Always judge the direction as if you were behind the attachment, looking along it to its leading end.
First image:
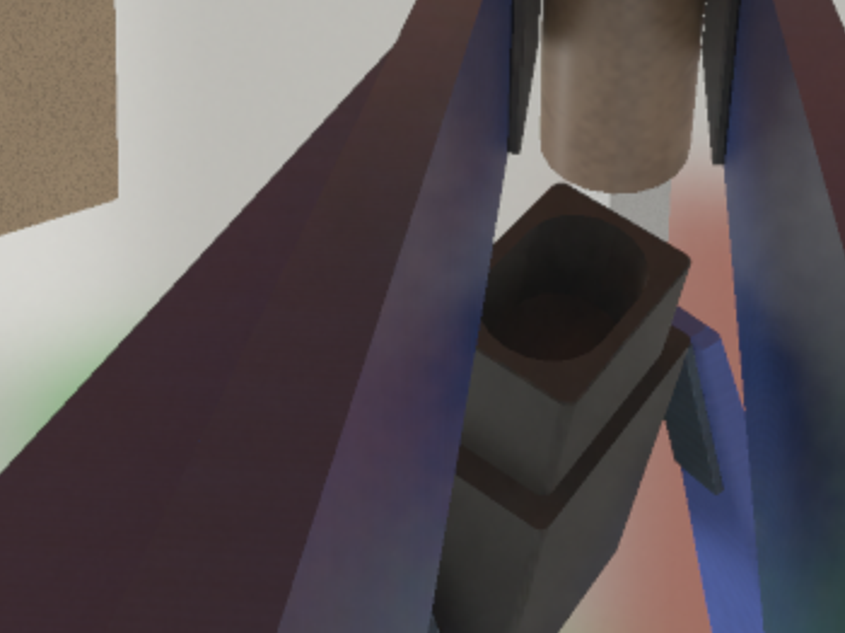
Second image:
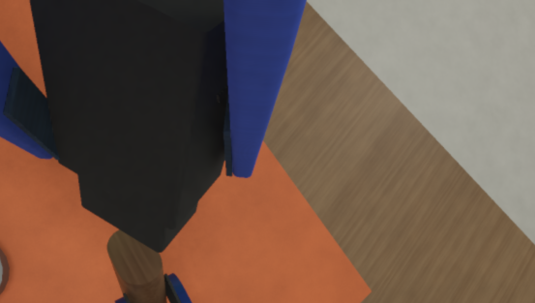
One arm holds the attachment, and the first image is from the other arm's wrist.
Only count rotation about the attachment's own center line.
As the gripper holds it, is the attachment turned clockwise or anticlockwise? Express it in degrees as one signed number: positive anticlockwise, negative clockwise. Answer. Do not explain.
-23

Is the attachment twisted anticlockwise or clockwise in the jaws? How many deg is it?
23° clockwise
